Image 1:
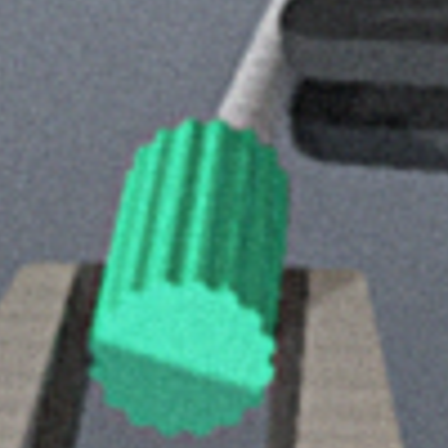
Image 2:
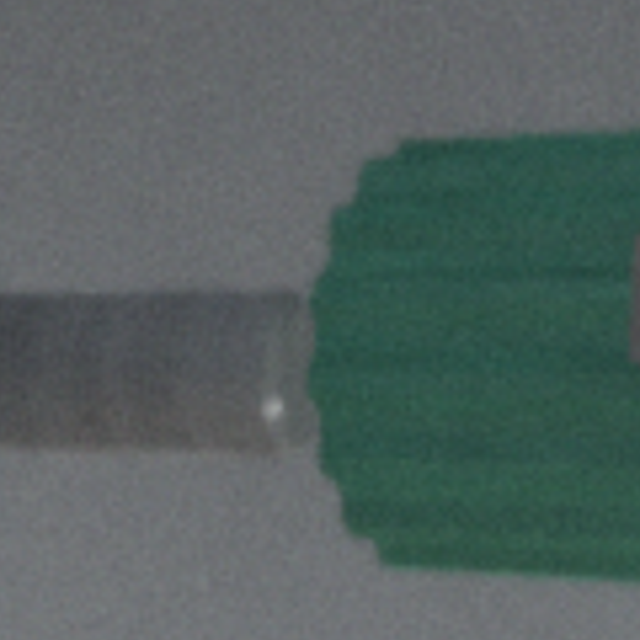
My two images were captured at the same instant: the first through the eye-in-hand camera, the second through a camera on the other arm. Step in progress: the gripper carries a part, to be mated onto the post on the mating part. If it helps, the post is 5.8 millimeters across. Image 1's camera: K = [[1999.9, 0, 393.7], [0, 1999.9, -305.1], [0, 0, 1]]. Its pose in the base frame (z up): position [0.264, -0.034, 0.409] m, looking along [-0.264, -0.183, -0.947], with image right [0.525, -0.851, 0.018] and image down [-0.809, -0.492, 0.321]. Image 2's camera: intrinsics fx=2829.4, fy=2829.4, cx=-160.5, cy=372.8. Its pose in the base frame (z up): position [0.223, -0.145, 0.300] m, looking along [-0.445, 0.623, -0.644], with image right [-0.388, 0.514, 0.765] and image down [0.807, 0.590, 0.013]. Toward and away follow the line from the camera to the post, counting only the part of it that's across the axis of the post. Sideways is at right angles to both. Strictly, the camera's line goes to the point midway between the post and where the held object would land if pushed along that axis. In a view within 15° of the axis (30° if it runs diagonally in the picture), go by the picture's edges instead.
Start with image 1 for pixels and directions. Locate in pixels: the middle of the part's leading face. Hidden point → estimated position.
[209, 189]
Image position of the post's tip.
[231, 162]
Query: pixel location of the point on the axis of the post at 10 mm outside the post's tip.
[203, 226]
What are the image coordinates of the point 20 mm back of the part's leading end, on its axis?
[187, 328]
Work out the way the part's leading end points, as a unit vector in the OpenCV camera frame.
[0.00, -0.32, 0.95]
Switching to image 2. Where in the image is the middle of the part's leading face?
[414, 355]
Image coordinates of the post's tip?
[305, 375]
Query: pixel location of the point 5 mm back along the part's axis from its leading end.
[551, 357]
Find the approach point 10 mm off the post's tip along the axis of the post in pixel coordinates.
[597, 377]
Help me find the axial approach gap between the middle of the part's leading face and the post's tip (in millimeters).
3.4 mm
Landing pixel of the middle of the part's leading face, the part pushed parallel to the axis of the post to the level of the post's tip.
[318, 355]
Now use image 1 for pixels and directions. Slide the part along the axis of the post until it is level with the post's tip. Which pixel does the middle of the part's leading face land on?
[218, 168]
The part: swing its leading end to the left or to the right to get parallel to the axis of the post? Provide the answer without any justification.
right
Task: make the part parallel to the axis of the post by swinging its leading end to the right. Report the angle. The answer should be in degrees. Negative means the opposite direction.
+9
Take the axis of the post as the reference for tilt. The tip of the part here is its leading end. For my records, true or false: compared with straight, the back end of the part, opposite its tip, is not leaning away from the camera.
True
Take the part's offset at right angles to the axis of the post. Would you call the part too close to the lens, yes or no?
No
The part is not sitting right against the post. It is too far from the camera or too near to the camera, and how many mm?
Too far from the camera, by 1.2 mm.
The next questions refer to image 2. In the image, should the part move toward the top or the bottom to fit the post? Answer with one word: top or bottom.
bottom
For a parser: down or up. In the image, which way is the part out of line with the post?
up
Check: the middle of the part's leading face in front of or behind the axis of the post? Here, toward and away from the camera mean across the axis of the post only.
behind
